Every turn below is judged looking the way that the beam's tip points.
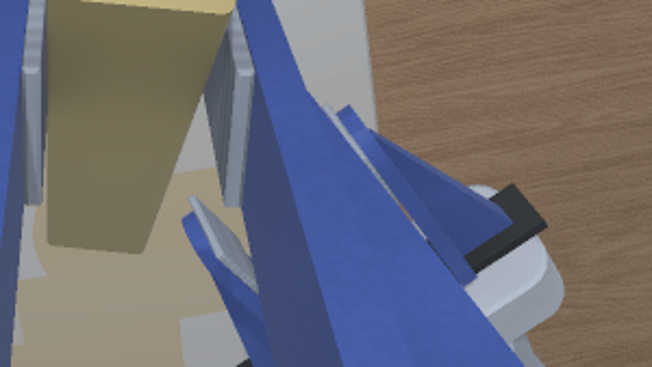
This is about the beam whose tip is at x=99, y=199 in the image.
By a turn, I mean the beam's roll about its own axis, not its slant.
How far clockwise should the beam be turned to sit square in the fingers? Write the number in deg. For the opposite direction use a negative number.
-5
